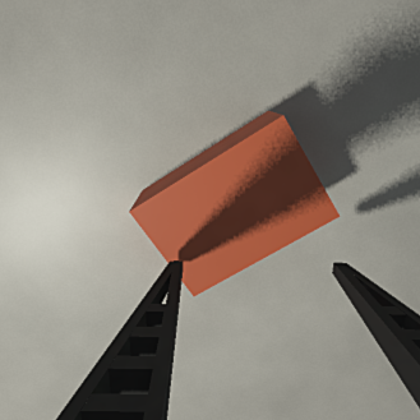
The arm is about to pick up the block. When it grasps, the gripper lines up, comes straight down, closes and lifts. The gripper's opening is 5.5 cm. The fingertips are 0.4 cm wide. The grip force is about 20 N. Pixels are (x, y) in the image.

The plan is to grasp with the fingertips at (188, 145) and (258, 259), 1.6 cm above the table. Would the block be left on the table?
No.
